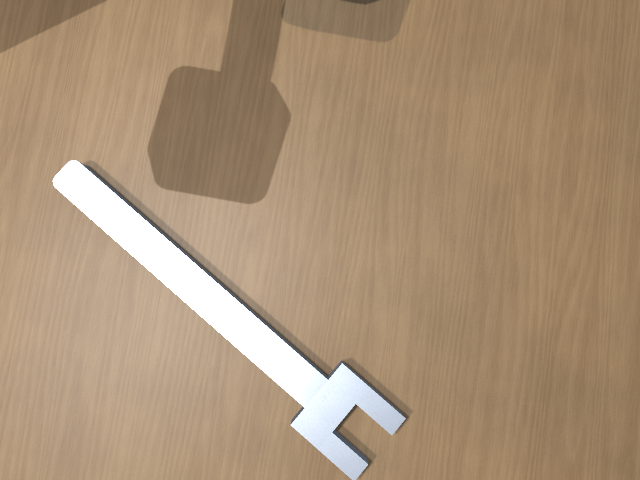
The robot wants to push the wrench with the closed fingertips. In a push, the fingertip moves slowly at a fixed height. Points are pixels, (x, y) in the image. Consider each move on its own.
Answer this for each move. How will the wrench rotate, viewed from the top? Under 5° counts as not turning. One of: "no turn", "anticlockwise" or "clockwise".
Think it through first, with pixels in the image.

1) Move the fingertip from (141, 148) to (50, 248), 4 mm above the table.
Center of mass: (233, 318)
Looking along the push, its line passes 81 mm right of the center of mass.
Pushing on the right turns it counterclockwise.
Answer: anticlockwise

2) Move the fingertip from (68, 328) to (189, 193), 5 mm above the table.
Center of mass: (233, 318)
Looking along the push, its line passes 51 mm left of the center of mass.
Pushing on the left turns it clockwise.
Answer: clockwise
